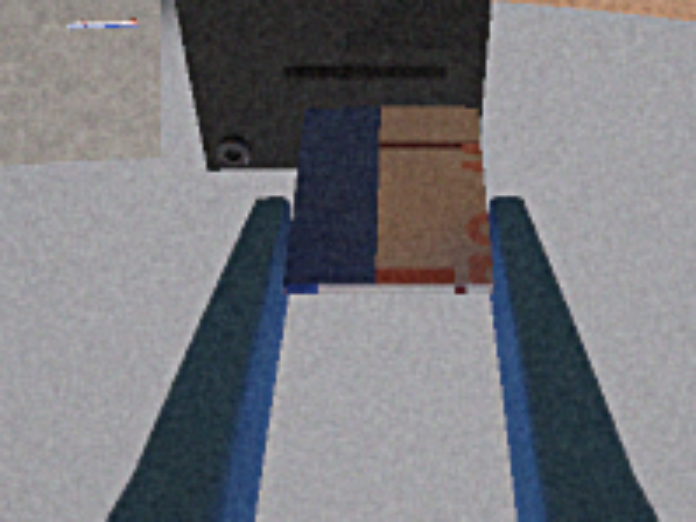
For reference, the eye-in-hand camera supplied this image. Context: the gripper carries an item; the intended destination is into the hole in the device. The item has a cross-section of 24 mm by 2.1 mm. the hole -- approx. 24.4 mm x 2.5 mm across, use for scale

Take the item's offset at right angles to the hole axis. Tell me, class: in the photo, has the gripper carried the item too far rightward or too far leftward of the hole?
It has carried it too far rightward.

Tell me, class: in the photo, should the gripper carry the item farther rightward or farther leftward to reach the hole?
It should carry it farther leftward.

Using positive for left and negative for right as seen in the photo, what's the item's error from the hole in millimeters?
-4.0 mm
